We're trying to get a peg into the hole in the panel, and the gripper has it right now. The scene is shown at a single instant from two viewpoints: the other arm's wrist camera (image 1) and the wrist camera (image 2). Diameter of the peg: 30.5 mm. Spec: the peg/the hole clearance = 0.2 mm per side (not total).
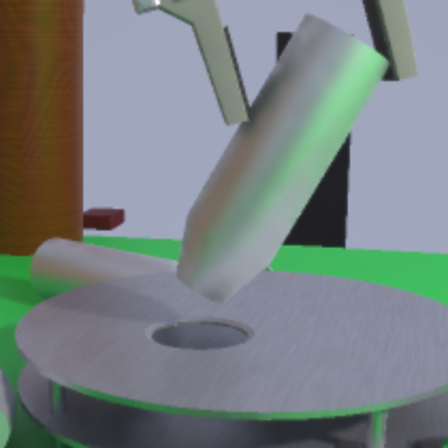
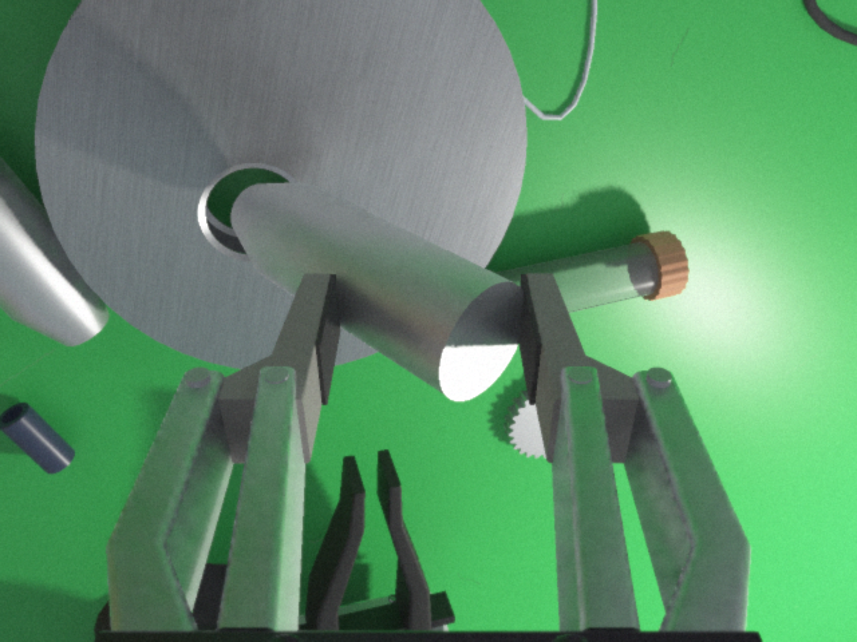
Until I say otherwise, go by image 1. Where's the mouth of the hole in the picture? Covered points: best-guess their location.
(199, 332)
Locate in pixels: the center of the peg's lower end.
(200, 287)
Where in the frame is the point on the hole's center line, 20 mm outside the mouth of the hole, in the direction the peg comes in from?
(200, 270)
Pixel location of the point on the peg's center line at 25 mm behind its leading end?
(239, 220)
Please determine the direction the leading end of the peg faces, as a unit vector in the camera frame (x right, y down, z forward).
[-0.51, 0.84, 0.18]
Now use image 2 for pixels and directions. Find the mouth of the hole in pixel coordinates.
(254, 214)
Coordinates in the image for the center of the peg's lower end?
(257, 212)
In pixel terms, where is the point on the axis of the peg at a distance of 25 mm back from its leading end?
(307, 241)
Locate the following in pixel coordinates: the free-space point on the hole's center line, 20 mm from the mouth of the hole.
(261, 242)
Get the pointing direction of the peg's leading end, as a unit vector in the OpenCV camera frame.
[-0.71, -0.41, 0.56]
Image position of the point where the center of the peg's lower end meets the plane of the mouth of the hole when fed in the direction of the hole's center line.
(253, 195)
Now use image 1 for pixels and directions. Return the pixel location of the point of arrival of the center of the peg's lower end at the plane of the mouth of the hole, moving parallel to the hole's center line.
(199, 326)
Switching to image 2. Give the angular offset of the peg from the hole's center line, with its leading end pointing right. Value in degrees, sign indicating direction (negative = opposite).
-28.8
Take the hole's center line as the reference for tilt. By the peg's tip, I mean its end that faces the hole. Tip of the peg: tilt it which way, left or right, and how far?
28.8° to the right
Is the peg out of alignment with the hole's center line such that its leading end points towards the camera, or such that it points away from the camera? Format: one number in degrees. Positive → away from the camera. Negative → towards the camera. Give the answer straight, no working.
-3.1
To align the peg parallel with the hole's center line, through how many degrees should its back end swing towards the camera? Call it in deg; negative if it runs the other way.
3.1
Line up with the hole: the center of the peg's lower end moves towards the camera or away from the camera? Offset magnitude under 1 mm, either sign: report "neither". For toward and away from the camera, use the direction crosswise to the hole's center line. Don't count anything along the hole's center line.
away
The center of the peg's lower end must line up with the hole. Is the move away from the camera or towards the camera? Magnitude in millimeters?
7 mm away
